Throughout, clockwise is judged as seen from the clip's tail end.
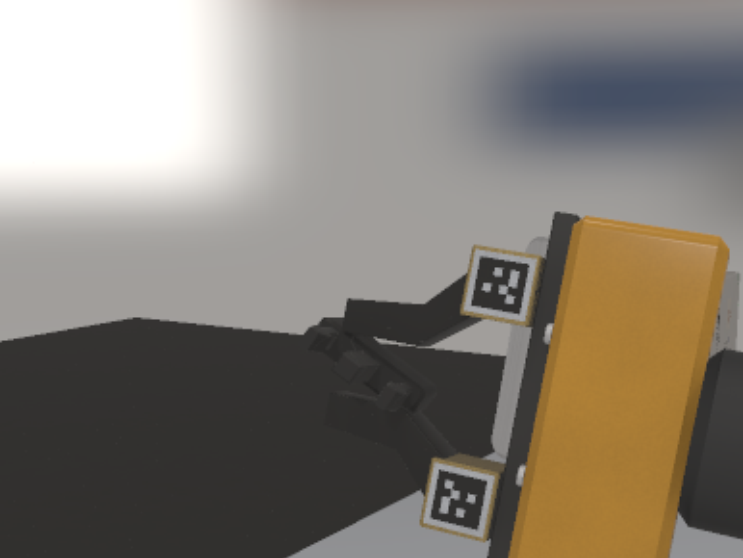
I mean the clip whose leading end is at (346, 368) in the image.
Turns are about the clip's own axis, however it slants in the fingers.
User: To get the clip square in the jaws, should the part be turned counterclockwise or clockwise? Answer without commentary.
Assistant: Clockwise
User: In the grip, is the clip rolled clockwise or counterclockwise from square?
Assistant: Counterclockwise
